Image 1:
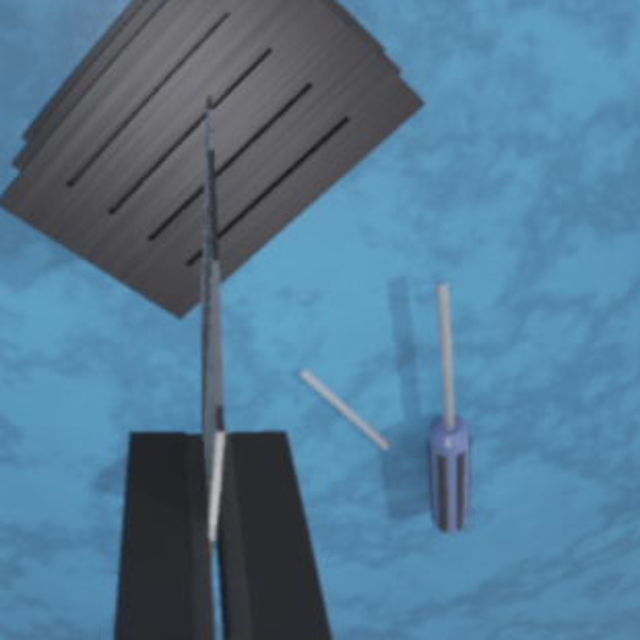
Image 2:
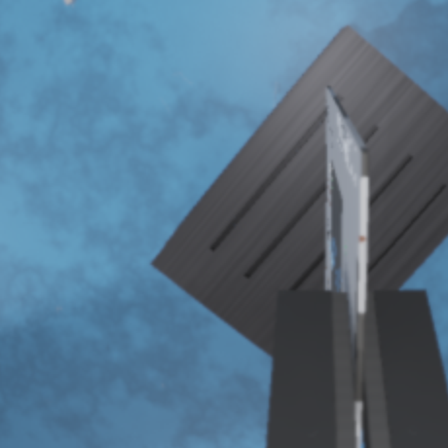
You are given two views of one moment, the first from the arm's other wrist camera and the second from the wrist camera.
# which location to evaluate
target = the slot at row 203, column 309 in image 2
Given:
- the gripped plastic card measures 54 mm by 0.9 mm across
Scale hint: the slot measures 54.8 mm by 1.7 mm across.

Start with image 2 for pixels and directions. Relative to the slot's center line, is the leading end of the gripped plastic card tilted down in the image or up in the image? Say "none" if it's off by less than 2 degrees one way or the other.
none
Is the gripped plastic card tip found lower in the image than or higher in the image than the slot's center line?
higher
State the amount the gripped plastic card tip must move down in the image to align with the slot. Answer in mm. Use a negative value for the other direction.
5
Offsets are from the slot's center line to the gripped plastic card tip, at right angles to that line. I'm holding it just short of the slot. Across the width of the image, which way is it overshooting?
To the right.
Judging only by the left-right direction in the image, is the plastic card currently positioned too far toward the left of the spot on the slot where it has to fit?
No
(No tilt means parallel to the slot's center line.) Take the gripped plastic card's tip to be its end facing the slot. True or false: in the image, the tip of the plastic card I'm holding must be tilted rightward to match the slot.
True
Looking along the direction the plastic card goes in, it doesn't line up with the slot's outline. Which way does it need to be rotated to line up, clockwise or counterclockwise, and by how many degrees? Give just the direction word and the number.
clockwise 40
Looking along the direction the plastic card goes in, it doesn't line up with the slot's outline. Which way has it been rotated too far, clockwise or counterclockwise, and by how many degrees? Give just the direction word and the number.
counterclockwise 40
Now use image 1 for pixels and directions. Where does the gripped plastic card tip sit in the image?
[205, 210]
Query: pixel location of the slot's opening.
[225, 165]
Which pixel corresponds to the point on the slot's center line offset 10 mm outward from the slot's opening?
[228, 188]
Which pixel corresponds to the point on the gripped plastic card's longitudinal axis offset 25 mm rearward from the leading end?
[206, 279]
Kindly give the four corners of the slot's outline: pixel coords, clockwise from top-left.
[148, 236], [305, 83], [310, 87], [153, 240]
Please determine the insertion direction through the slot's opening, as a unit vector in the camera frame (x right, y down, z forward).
[0.00, -0.66, 0.75]
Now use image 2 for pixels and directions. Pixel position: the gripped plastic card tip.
[327, 193]
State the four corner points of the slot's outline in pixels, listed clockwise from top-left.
[372, 125], [377, 129], [249, 277], [245, 273]
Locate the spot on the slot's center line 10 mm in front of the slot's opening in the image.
[309, 213]
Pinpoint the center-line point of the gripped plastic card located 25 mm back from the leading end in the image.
[333, 222]
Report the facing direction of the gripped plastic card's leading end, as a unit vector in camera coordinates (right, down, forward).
[-0.03, -0.22, 0.97]
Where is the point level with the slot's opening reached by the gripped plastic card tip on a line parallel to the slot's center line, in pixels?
[327, 184]
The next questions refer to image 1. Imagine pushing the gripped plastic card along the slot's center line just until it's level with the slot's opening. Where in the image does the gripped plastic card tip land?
[203, 184]
